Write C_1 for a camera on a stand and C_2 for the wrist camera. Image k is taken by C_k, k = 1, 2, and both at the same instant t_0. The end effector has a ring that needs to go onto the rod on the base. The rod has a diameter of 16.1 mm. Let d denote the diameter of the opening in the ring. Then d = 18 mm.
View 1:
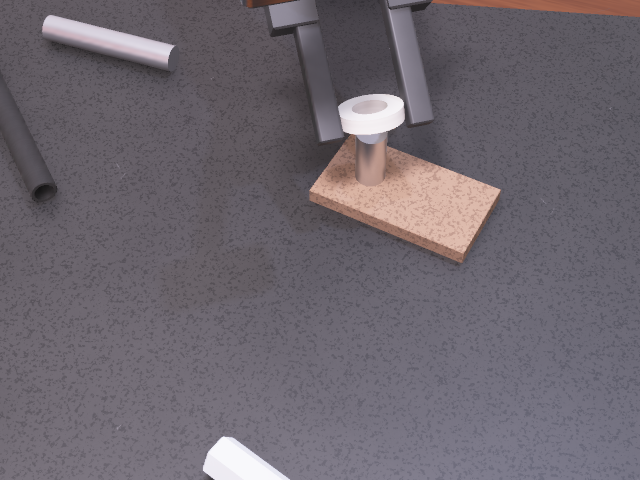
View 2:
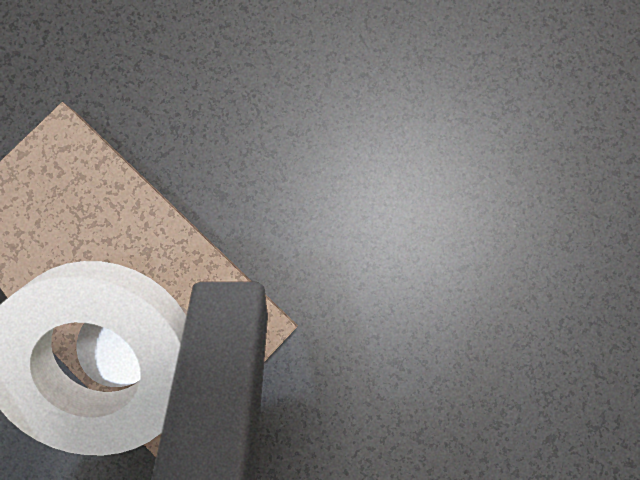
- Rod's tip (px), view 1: (371, 132)
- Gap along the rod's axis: 8 mm
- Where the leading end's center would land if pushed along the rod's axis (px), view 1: (371, 132)
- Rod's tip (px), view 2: (117, 345)
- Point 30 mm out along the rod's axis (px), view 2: (33, 364)
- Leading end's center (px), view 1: (371, 121)
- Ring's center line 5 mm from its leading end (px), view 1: (370, 111)
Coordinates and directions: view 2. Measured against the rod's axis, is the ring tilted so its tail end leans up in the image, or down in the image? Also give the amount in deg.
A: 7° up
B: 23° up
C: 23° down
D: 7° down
C
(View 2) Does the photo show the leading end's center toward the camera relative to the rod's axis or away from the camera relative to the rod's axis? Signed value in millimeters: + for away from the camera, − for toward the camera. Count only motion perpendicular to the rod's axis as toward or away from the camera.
0
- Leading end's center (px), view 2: (102, 348)
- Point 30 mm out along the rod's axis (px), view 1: (373, 88)
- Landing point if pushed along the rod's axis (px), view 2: (119, 344)
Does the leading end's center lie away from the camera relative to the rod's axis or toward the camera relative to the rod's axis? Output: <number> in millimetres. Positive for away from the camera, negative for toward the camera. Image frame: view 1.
0
